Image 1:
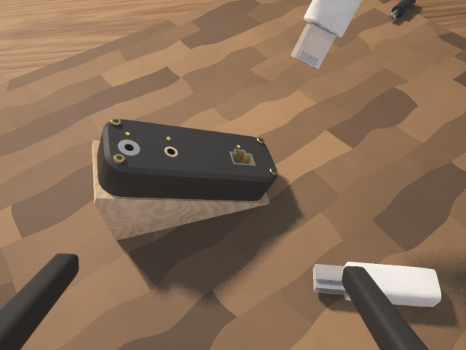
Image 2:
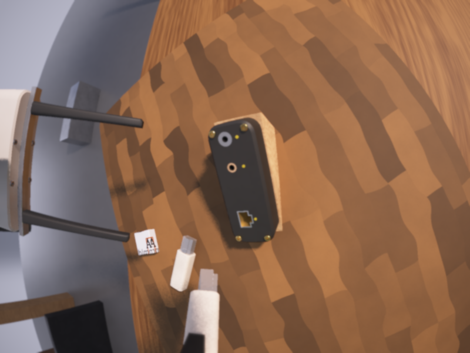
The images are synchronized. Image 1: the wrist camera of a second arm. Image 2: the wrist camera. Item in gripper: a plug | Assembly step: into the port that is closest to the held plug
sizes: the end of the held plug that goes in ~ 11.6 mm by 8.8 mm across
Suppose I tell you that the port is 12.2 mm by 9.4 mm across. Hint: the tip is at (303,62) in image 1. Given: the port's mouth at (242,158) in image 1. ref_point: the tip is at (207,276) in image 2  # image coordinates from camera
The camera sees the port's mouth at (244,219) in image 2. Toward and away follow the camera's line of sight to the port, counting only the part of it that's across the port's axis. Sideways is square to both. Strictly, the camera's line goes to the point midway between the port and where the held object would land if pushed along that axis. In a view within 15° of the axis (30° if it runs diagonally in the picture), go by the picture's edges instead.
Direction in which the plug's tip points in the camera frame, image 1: [-0.43, 0.84, 0.33]
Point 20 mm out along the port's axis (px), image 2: (234,234)
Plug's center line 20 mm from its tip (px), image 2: (204,307)
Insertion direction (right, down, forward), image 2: [0.35, -0.33, 0.88]
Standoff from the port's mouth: 61 mm
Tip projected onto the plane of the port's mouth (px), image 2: (244,219)
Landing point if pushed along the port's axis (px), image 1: (242,158)
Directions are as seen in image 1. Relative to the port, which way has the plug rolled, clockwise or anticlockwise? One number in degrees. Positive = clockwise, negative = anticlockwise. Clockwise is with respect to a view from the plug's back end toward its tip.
+19
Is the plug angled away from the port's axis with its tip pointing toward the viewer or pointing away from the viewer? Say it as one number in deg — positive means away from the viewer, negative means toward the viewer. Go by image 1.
-21
